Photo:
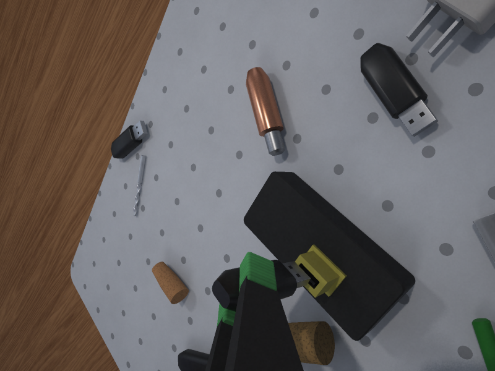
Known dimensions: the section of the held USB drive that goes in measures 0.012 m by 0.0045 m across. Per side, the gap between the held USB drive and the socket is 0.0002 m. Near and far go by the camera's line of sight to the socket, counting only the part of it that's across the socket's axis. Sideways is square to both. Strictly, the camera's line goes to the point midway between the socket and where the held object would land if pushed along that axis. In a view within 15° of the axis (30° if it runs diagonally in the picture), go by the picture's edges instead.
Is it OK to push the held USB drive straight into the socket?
Not yet. Tilt the held USB drive's back end 3.9 degrees down in the image and 7.4 degrees closer to the camera, pivoting on its tip. Roll it 4.4 degrees clockwise, as seen from its back end. Move the held USB drive 2 mm down in the image and 1 mm closer to the camera. Then guide it straight in.

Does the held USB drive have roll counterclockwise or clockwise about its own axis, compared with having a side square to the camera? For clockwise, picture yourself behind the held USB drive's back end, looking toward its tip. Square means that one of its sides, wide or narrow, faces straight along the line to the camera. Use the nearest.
Counterclockwise
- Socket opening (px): (307, 275)
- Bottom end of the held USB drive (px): (300, 272)
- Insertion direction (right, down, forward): [0.63, 0.00, 0.78]
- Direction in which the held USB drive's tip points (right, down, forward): [0.74, 0.00, 0.68]
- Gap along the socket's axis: 3 mm
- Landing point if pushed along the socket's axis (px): (303, 271)
